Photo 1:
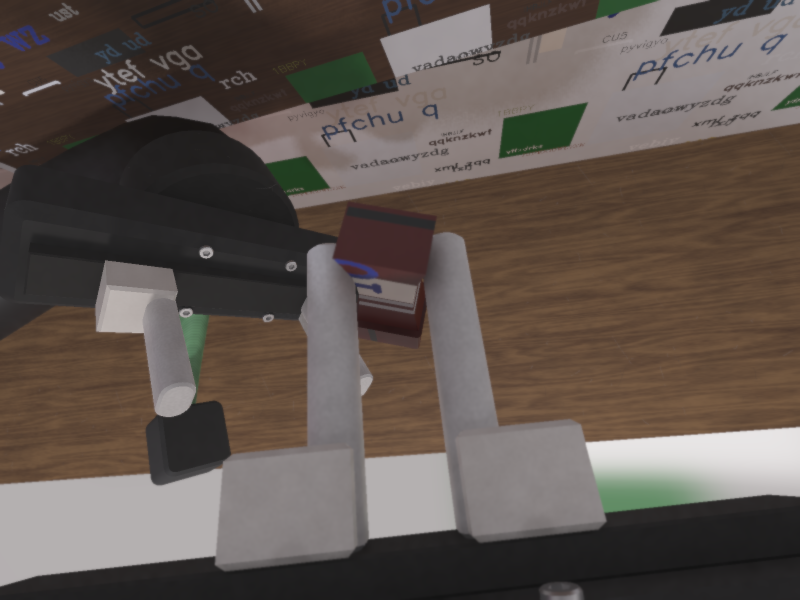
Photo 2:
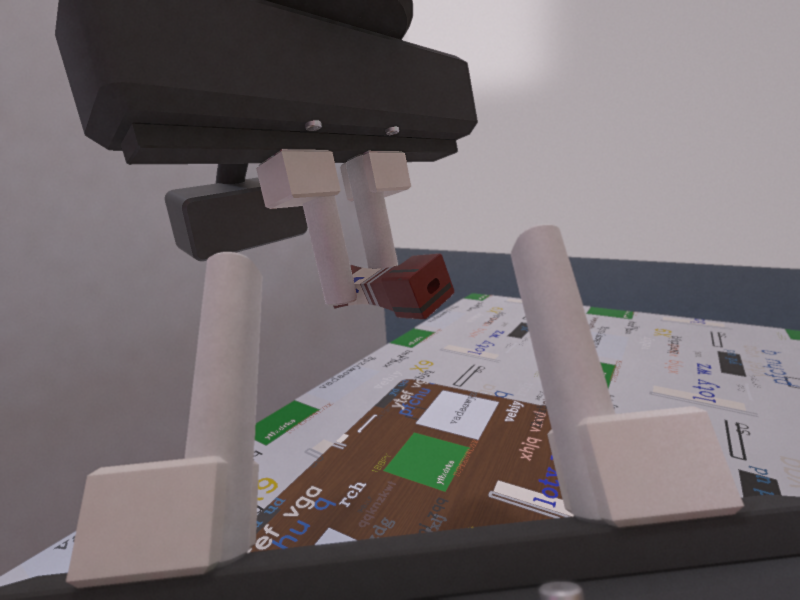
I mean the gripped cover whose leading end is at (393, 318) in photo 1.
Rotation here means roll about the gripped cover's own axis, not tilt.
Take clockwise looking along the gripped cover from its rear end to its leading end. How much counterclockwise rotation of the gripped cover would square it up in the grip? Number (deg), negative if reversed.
16.6
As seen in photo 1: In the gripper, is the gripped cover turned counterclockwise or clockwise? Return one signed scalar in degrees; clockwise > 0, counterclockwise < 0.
16.6
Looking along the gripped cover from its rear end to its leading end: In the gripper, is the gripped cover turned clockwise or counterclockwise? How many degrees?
16.6° clockwise
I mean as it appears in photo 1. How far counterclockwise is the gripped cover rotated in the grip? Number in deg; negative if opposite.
-16.6
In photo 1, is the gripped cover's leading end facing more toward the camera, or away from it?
away
